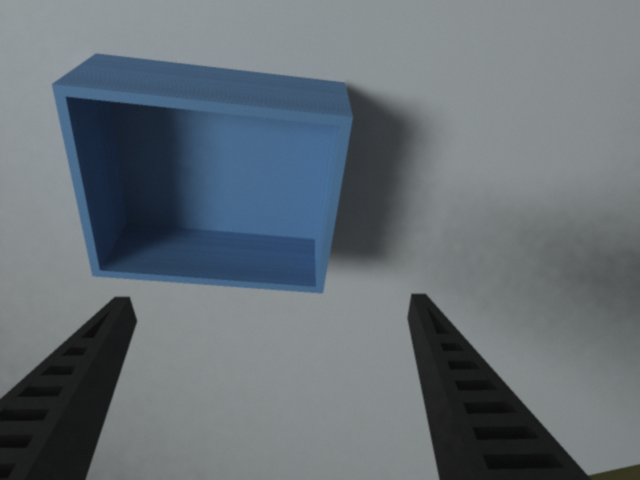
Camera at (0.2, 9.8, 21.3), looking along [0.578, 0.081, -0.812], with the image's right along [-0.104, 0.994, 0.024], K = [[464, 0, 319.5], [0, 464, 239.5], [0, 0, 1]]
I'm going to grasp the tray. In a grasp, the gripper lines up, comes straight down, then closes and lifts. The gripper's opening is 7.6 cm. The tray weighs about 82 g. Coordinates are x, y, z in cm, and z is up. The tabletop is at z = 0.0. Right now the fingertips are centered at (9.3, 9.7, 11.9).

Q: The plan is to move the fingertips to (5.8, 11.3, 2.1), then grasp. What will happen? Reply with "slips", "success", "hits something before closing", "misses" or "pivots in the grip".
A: hits something before closing
